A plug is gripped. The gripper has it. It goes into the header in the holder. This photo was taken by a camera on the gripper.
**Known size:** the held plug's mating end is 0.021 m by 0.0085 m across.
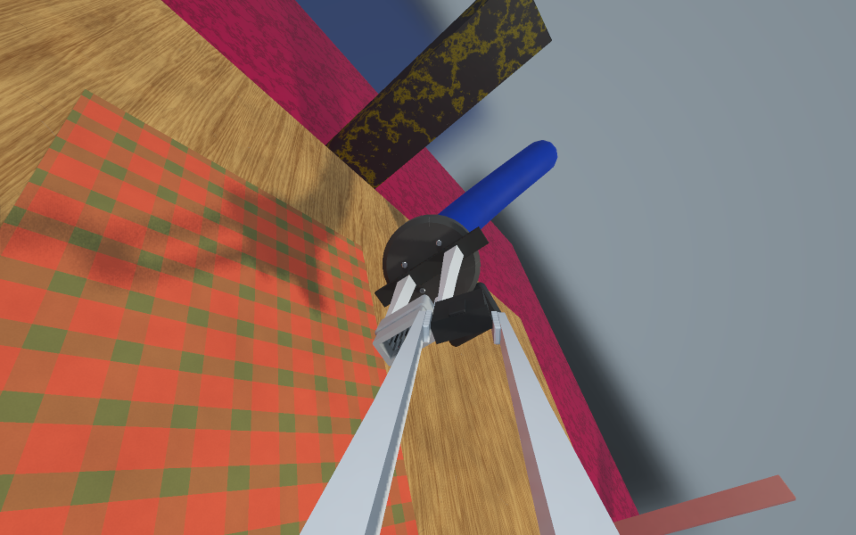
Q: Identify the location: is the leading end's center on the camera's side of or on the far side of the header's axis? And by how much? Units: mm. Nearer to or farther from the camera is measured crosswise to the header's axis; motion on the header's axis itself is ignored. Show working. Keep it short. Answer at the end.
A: Leading end at (461, 303), header at (404, 341)
Gap along the axis ≈ 0.2 mm
Pushed straight in, it lands at (461, 303)
Its miss has a component of 48.4 px towards the camera
Scale that way ≈ 2.09 px/mm
Offset = 48.4 / 2.09 = 23.2 mm
=> camera's side, 23.2 mm
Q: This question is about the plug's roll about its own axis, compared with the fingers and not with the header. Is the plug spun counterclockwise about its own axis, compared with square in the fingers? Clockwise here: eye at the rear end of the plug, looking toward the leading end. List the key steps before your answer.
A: Across its leading end, its midline runs from (438, 310) to (484, 296)
Square in the fingers, that would run from (437, 303) to (486, 304)
So it's rolled about 19° counterclockwise
=> yes
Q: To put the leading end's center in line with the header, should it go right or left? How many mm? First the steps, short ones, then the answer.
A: Leading end at (461, 303), header at (404, 341)
Gap along the axis ≈ 0.2 mm
Pushed straight in, it lands at (461, 303)
Its miss has a component of 48.5 px right
Scale that way ≈ 2.27 px/mm
Offset = 48.5 / 2.27 = 21.4 mm
=> left, 21.4 mm
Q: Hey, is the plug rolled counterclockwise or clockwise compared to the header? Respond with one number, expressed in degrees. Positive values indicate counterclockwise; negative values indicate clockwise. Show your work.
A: Across its leading end, its midline runs from (438, 310) to (484, 296)
Matched to the header, that would run from (441, 315) to (482, 291)
So it's rolled about 14° clockwise
=> -14
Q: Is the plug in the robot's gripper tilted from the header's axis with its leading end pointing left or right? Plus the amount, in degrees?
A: 0 degrees
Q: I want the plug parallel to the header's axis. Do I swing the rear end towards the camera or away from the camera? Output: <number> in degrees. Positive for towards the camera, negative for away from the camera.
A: 0
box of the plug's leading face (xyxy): [435, 287, 487, 319]
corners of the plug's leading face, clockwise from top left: (435, 301), (481, 287), (487, 305), (441, 319)
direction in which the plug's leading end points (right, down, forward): [0.08, -0.26, 0.96]
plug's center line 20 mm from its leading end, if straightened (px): (461, 322)
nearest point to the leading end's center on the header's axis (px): (404, 341)
